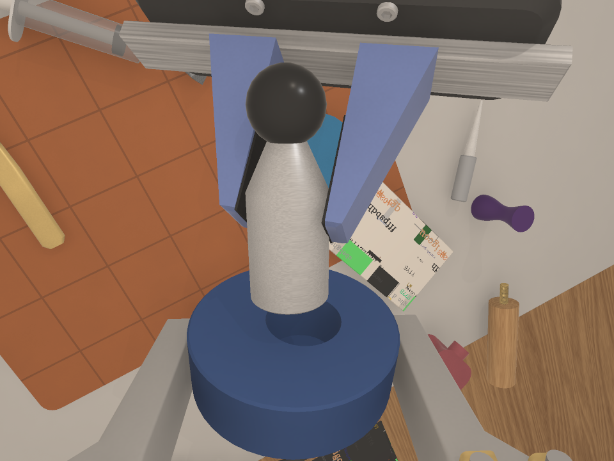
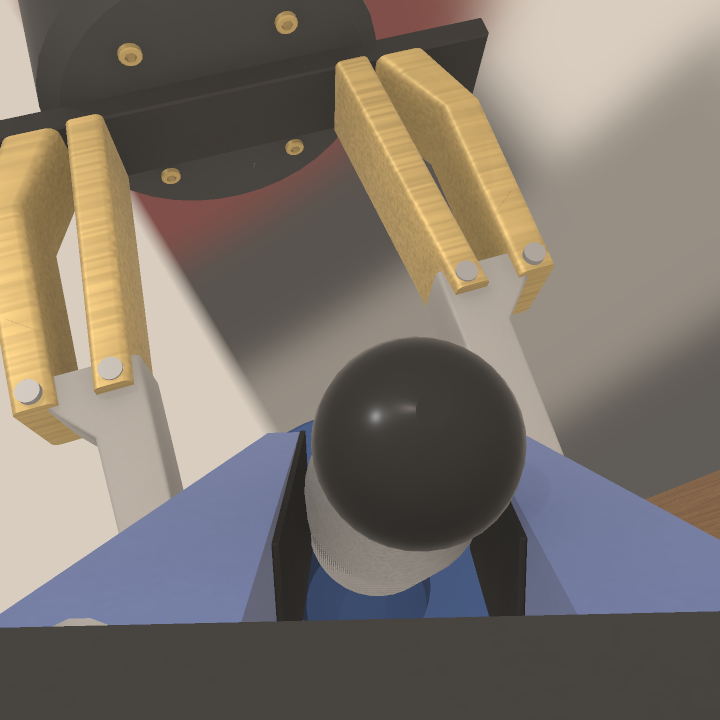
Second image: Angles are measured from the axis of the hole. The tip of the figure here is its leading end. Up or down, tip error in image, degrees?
Up 8.1°
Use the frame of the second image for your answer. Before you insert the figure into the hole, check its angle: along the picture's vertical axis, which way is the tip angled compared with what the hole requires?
Up
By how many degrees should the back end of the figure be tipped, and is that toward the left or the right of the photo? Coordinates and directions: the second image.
5.4°, toward the left.
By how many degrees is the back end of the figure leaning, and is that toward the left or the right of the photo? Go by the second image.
5.4°, toward the right.
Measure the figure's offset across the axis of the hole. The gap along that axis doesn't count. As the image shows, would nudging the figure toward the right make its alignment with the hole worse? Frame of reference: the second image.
Yes
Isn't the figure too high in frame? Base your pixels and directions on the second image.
Yes
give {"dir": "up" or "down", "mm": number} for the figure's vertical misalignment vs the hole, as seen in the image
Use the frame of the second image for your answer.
{"dir": "up", "mm": 6.2}
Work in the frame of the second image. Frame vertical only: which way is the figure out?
Toward the top
